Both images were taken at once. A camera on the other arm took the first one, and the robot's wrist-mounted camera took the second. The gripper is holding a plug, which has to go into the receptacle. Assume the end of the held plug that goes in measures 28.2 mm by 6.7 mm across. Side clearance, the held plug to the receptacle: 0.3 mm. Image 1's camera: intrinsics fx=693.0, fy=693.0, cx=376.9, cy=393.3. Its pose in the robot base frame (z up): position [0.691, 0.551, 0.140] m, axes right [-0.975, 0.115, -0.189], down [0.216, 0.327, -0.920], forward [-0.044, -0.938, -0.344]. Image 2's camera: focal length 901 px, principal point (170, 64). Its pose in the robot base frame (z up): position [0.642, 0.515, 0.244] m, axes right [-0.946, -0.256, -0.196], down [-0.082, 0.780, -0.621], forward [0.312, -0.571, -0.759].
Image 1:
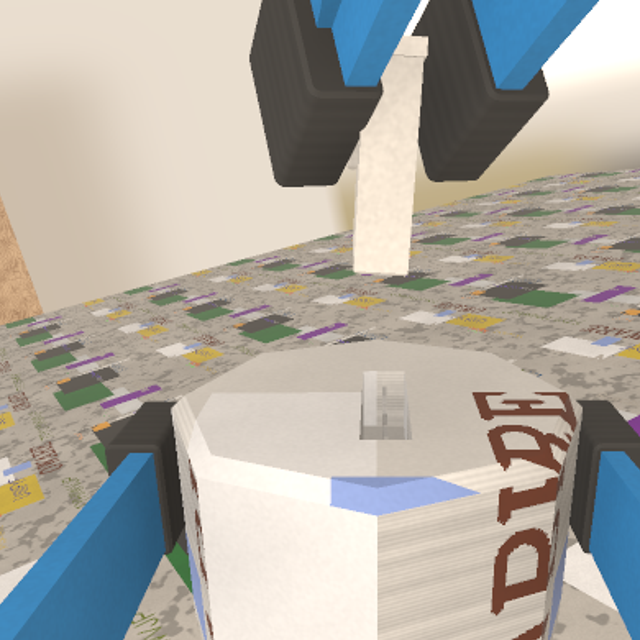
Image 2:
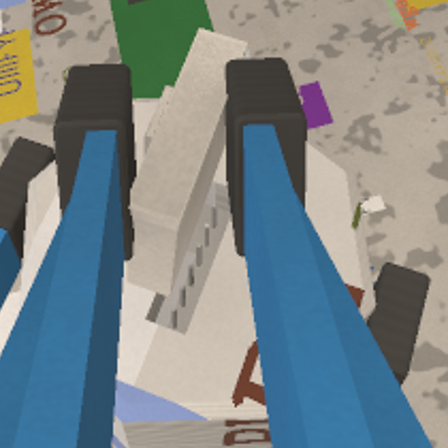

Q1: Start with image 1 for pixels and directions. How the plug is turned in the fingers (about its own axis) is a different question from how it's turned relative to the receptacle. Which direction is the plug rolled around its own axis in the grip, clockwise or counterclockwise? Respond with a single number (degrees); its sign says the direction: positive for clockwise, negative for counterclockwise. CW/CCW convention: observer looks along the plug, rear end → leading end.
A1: 21

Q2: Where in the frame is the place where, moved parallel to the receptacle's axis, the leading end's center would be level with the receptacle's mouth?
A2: (376, 409)

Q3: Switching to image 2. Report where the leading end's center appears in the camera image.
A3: (179, 208)

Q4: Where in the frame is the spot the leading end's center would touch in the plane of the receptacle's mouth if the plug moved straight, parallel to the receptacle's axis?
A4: (181, 266)

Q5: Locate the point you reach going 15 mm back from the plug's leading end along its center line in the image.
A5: (184, 161)

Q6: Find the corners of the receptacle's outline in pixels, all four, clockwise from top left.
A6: (203, 178), (240, 190), (185, 334), (145, 319)

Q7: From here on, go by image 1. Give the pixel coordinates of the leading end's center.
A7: (376, 258)

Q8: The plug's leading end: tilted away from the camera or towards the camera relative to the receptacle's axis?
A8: Towards

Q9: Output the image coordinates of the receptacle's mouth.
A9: (384, 401)

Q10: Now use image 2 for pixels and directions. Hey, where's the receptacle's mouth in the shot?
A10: (194, 252)

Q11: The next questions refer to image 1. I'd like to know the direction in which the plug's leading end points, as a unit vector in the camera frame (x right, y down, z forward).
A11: [-0.06, 0.94, 0.33]

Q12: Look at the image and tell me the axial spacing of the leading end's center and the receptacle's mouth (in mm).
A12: 23

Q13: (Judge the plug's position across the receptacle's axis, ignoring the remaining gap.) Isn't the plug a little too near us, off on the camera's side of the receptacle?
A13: Yes

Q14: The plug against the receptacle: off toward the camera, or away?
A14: toward the camera

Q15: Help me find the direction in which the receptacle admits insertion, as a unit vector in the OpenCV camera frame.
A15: [0.00, 0.93, 0.36]

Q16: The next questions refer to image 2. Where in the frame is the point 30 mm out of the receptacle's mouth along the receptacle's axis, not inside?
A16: (193, 173)

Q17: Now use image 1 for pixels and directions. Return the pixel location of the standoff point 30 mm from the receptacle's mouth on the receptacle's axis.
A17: (385, 206)

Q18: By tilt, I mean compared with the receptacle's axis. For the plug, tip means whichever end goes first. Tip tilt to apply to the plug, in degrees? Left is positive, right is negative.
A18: -4°

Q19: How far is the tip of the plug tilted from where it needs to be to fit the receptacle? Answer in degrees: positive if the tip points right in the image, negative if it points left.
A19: -4°
